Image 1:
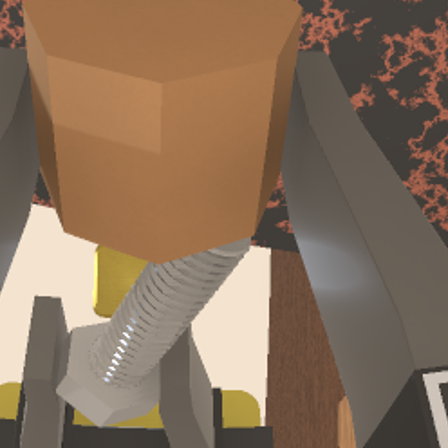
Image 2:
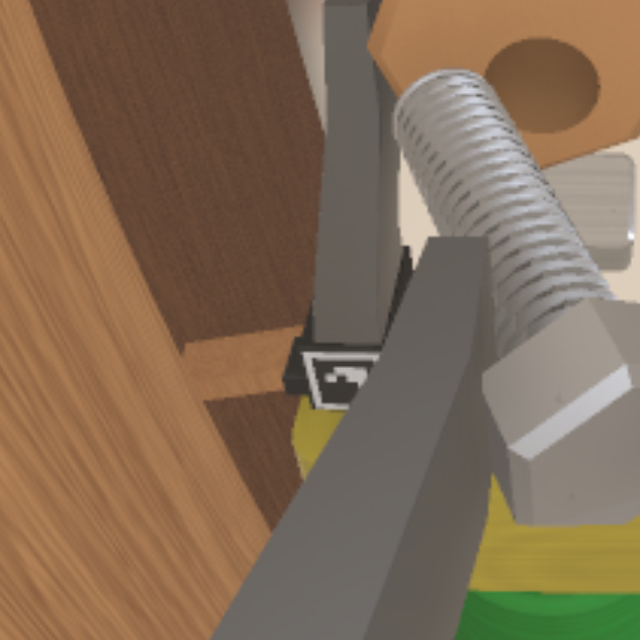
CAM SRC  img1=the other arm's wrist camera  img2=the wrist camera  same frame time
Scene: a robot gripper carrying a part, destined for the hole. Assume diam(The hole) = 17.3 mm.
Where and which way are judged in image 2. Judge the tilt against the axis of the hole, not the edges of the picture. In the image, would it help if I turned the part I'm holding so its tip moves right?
Yes
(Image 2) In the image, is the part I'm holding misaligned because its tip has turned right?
No
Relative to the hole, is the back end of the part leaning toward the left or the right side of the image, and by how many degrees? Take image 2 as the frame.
Toward the right side, 23 degrees
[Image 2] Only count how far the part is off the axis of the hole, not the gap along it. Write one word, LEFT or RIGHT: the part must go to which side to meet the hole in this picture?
RIGHT
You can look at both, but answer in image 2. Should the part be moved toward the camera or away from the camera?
toward the camera
